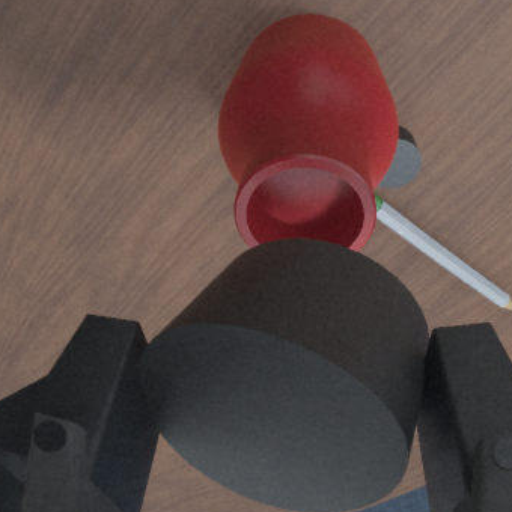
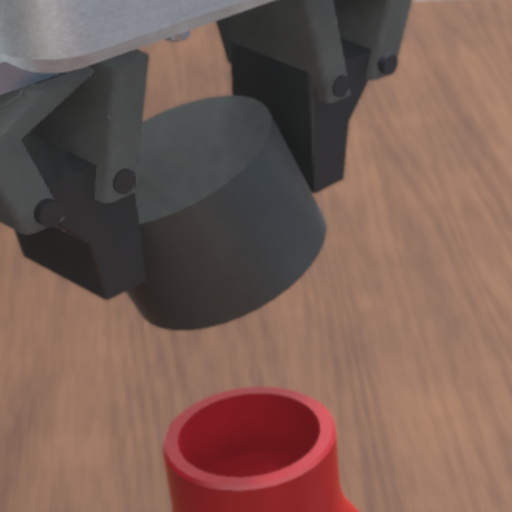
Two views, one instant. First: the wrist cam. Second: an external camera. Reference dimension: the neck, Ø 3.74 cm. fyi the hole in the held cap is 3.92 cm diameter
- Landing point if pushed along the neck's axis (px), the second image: (251, 423)
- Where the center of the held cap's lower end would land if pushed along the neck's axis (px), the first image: (315, 211)
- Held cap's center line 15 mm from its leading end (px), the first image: (288, 387)
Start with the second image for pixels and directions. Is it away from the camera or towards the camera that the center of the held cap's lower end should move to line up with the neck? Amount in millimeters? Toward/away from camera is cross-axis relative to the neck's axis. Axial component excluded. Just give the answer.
3.7 mm towards
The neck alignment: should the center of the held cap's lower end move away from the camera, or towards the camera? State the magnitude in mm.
3.7 mm towards
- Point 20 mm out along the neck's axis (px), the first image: (303, 269)
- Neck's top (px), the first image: (304, 218)
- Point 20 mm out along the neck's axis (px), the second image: (240, 358)
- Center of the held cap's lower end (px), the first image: (315, 335)
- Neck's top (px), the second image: (249, 433)
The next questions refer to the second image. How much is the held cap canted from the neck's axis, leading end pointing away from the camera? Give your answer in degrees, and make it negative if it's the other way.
3
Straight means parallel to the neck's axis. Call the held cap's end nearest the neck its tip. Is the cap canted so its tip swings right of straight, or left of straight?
Right
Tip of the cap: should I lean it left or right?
Left.
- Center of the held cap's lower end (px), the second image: (232, 261)
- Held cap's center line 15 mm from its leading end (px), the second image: (197, 204)
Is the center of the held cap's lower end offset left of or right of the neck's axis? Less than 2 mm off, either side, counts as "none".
none
